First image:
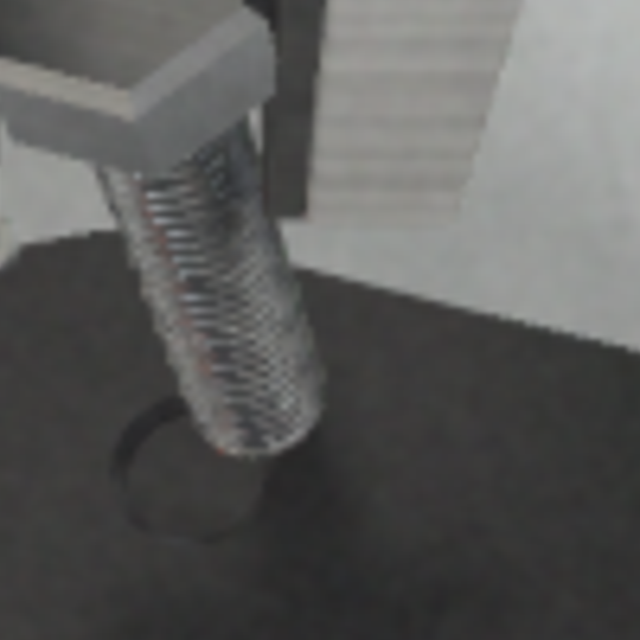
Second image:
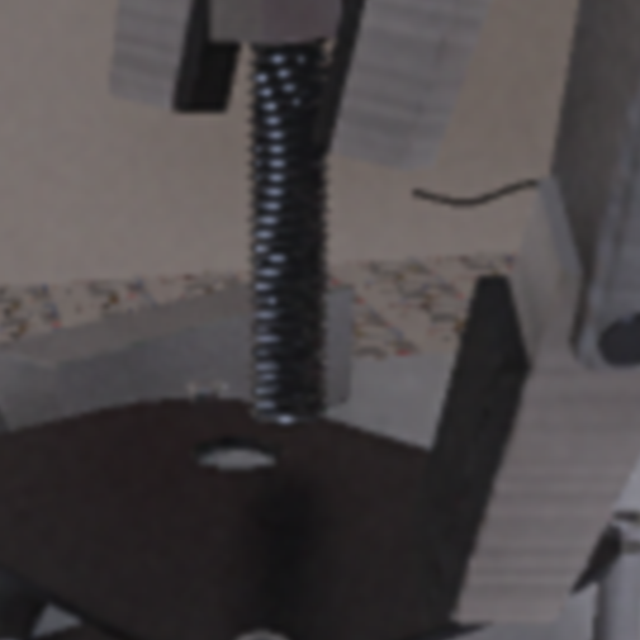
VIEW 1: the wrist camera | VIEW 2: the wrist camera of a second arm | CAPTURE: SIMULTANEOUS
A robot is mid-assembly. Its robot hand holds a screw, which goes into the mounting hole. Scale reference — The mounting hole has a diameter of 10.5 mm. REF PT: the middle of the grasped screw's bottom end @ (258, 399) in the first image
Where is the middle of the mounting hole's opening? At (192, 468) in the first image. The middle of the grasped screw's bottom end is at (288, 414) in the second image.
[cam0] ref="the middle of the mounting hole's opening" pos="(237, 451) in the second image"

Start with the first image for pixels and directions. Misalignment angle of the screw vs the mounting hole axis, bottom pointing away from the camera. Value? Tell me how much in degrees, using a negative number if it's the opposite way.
-1
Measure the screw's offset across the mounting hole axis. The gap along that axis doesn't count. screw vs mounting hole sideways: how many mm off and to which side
6.2 mm, right
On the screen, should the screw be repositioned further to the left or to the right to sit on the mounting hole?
It should be repositioned further to the left.
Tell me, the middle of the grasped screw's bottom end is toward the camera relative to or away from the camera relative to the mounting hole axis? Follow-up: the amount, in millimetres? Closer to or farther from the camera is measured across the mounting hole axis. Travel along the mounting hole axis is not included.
away, 1.1 mm
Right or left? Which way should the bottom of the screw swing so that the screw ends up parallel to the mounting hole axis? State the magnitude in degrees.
left, 1°
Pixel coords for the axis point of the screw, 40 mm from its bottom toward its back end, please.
(154, 94)
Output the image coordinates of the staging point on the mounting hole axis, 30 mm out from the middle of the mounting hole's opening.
(116, 271)
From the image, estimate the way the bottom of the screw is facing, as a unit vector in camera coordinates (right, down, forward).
[0.20, 0.47, 0.86]
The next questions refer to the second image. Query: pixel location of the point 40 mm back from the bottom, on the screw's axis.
(289, 78)
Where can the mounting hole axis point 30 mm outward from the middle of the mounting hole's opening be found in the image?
(237, 210)
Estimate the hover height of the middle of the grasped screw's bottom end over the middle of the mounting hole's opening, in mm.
4.8 mm
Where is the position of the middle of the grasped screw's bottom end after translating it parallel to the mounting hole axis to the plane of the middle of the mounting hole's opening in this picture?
(287, 450)
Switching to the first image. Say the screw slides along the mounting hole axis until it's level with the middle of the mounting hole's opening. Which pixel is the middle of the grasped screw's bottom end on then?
(267, 427)
